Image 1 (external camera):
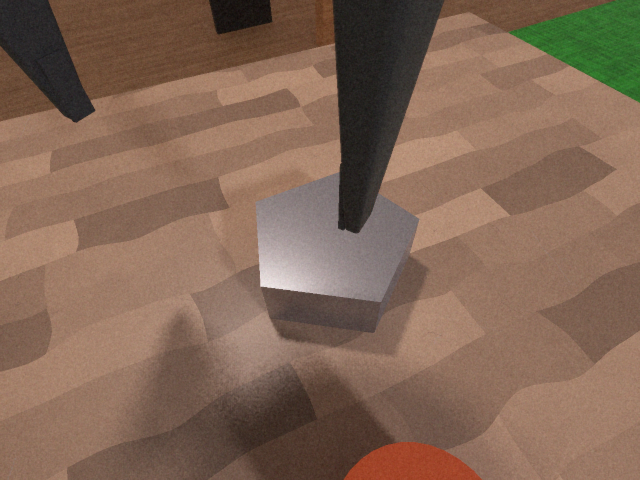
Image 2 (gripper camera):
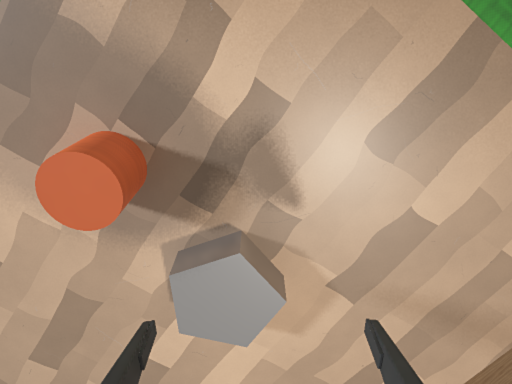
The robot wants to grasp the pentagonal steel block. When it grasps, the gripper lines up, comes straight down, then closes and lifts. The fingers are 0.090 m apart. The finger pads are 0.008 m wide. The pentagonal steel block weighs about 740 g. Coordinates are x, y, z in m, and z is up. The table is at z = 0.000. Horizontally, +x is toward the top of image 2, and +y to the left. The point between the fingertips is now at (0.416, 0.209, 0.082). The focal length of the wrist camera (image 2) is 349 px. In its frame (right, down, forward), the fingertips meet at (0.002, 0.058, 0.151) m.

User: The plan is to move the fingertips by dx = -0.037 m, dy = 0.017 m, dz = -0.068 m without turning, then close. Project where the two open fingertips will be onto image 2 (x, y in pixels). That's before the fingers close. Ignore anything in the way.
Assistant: (164, 292) and (301, 291)

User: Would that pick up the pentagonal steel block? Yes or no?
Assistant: Yes

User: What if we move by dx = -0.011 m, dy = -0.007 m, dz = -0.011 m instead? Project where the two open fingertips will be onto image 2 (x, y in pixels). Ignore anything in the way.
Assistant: (179, 326) and (369, 325)

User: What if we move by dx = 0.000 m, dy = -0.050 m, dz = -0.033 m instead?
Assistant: (269, 279) and (443, 277)

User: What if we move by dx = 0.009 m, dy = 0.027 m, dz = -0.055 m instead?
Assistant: (132, 240) and (291, 239)

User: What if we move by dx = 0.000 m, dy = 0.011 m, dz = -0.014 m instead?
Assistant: (140, 304) and (332, 302)

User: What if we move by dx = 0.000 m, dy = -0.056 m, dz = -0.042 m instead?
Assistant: (279, 268) and (446, 267)

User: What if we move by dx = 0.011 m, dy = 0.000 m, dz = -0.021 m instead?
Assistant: (165, 274) and (355, 273)
